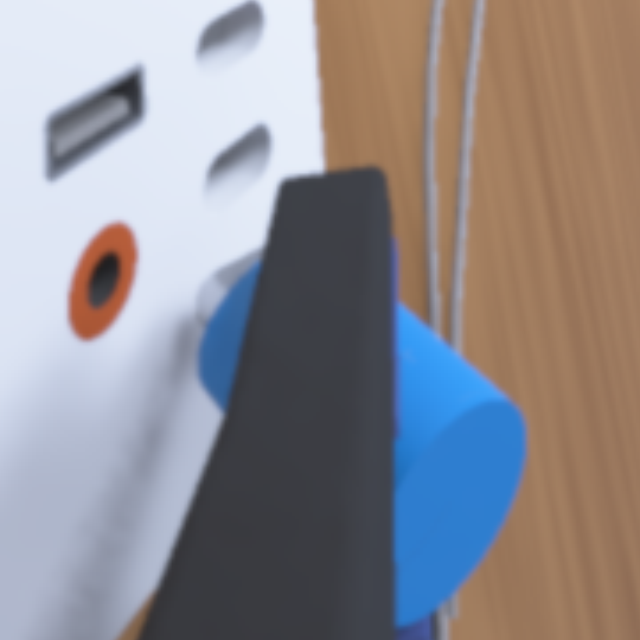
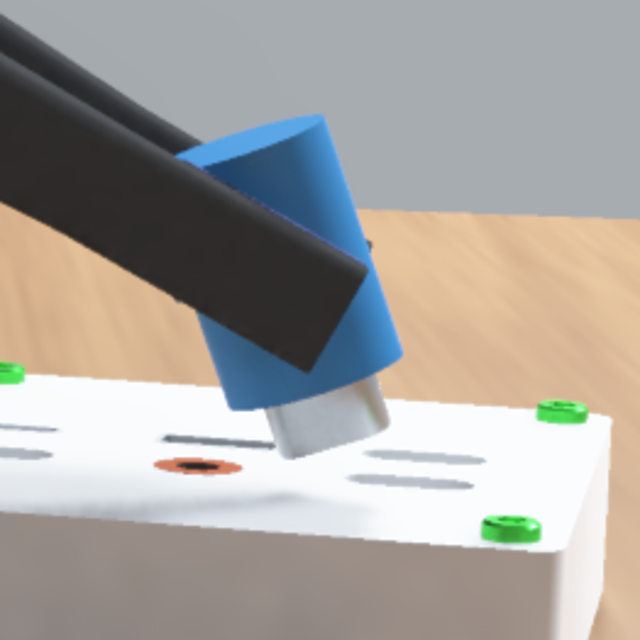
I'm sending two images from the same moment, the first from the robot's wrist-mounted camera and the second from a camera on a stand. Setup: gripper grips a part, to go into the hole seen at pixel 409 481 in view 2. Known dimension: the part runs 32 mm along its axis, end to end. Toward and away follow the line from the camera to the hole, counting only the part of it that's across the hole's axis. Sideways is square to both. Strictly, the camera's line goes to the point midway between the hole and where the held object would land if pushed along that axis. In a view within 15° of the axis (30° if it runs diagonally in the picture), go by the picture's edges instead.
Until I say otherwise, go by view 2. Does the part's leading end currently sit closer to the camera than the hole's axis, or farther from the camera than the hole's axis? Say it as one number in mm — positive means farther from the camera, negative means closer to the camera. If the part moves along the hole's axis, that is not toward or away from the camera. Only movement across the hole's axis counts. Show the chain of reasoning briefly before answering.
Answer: View 2: tip at [336, 441], hole at [409, 481]
View 1: tip at [240, 279], hole at [239, 167]
Let g be the gap along the axis, d the offset away from view 2's camera, and s the offset to the right in view 2
s ≈ -7.6 mm
In view 2 it looks 3.6 mm out along the axis: 0.98 g + 0.18 d = 3.6
In view 1 it looks 9.8 mm across the axis (down is positive): -0.79 d - 0.61 s = 9.8
Solving: g = 4.9 mm, d = -6.5 mm
Answer: -6.5
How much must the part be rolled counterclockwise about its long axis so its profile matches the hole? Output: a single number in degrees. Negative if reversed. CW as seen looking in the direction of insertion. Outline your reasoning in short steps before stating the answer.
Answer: Across its tip, its midline runs from [283, 457] to [389, 426]
Matched to the hole, that would run from [283, 457] to [389, 426]
So it's rolled about 0°
Answer: 0
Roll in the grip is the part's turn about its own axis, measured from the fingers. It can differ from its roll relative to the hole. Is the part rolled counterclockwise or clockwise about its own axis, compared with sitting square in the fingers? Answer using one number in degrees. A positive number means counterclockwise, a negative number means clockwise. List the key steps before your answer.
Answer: Across its tip, its midline runs from [283, 457] to [389, 426]
Square in the fingers, that would run from [283, 458] to [389, 424]
So it's rolled about 7° clockwise
Answer: -7
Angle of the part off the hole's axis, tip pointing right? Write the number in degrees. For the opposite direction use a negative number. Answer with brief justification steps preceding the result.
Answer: Tip at [336, 441]
30 mm back along its center line: [243, 165]
If it were straight, that would be at [351, 147]
The difference has a component of 107.1 px left
At about 9.95 px/mm, that's 107.1 / 9.95 = 10.8 mm
Its rear end leans asin(10.8 / 30) = 21° that way, so its tip points right
Answer: 21
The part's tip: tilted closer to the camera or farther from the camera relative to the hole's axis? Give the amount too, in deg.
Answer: 5 degrees farther
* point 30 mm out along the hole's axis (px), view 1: [470, 223]
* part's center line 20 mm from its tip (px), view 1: [357, 404]
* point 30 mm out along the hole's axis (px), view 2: [424, 192]
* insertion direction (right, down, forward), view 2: [-0.05, 1.00, 0.05]
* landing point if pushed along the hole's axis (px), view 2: [334, 489]
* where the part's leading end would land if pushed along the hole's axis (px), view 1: [205, 268]
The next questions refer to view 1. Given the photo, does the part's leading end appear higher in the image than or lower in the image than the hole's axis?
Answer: lower
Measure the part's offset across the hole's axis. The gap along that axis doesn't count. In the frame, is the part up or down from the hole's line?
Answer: It's down from the line in the frame.
